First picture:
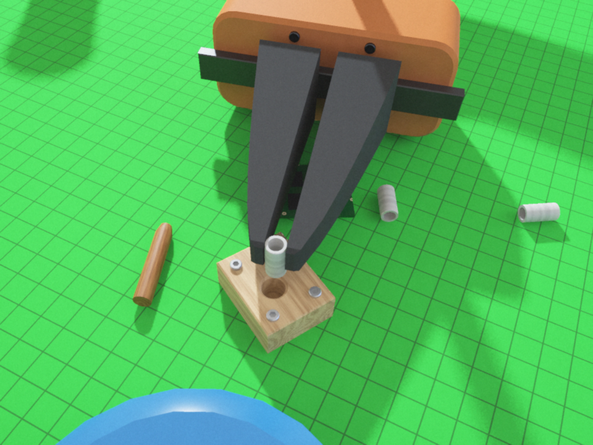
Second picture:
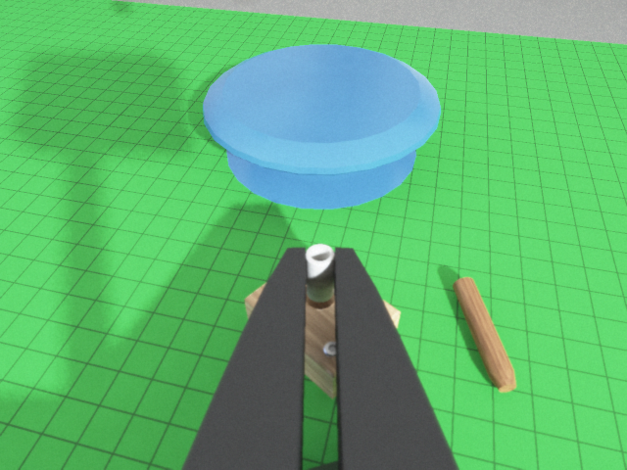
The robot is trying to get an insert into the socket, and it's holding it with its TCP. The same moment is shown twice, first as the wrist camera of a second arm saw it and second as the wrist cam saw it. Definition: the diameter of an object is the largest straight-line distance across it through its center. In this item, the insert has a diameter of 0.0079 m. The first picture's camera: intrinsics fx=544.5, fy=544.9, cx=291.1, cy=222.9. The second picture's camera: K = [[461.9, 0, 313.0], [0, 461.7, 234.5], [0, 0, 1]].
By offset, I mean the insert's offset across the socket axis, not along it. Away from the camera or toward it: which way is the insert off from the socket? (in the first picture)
away

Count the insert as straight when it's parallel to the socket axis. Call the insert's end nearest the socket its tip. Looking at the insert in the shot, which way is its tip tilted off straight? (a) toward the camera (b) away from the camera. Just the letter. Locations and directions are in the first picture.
b

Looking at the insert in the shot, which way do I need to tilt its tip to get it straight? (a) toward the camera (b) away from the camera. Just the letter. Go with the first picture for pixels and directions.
a
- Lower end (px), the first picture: [275, 268]
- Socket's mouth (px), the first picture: [273, 286]
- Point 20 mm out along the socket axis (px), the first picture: [273, 254]
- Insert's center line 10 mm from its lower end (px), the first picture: [275, 253]
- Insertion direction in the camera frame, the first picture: [-0.03, 0.64, 0.76]
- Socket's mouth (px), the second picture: [320, 295]
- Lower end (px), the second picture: [320, 291]
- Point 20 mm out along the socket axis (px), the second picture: [320, 251]
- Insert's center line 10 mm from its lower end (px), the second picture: [320, 267]
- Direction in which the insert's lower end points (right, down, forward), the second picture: [0.01, 0.73, 0.68]
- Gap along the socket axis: 7 mm
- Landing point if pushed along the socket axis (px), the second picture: [320, 304]
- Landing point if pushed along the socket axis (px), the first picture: [275, 279]

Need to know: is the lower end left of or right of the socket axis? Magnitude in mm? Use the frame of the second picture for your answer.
0 mm
